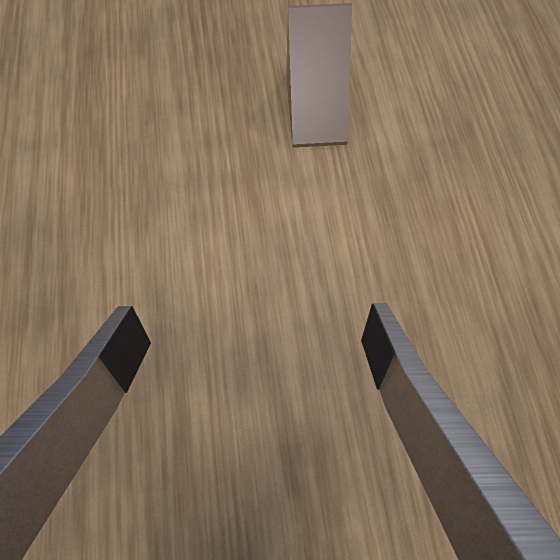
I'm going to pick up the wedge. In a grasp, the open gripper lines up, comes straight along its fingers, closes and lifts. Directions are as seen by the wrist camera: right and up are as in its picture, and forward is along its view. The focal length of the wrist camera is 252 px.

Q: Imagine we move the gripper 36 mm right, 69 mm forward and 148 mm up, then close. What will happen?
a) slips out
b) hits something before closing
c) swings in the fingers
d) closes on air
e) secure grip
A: e

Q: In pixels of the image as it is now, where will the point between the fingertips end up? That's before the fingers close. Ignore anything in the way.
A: (318, 84)

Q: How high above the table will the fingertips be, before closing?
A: 14 mm

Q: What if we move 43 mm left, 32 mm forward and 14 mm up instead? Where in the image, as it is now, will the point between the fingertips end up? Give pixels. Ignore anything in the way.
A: (177, 286)

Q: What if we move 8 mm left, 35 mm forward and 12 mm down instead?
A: (246, 334)
